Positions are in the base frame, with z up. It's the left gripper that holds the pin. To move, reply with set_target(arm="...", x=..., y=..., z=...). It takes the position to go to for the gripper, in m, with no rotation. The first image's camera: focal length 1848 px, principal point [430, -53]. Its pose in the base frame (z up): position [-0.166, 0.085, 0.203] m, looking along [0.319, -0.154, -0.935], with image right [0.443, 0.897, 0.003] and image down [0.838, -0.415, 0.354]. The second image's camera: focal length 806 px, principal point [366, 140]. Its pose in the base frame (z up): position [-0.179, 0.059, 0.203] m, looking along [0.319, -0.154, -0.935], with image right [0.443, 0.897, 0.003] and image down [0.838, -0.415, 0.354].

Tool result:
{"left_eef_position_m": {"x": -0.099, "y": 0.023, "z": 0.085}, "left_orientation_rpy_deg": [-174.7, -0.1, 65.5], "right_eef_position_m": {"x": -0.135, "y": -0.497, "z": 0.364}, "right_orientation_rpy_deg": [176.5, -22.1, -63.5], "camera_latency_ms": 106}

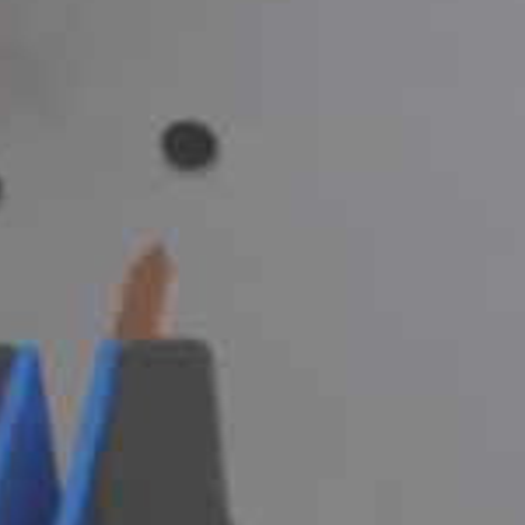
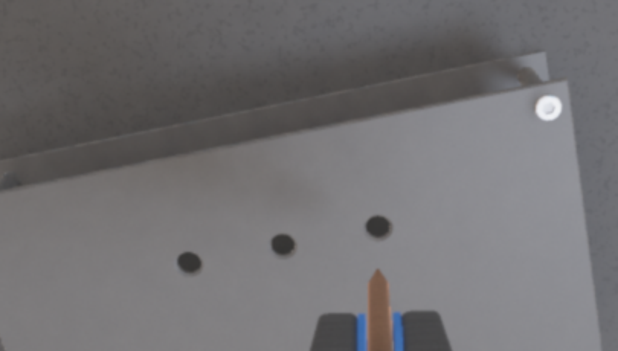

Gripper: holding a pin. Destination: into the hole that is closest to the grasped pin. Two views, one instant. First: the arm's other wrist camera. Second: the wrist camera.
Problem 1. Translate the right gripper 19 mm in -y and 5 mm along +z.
set_target(arm="right", x=-0.135, y=-0.516, z=0.369)
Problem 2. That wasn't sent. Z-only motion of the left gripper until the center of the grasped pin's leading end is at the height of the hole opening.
set_target(arm="left", x=-0.099, y=0.023, z=0.066)
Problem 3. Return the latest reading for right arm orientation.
[176.5, -22.1, -63.5]
